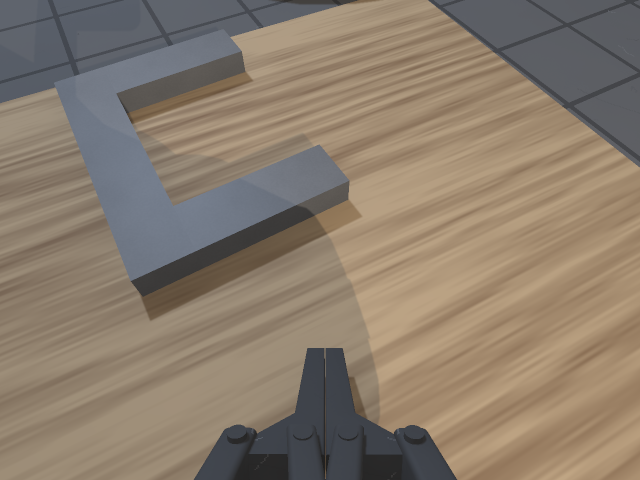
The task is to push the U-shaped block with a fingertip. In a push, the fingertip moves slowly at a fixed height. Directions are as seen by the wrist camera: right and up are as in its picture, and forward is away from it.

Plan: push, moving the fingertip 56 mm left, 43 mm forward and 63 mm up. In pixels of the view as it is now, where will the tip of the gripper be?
[192, 182]

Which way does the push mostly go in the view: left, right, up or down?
up

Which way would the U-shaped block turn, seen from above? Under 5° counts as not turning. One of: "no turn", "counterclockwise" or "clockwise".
no turn
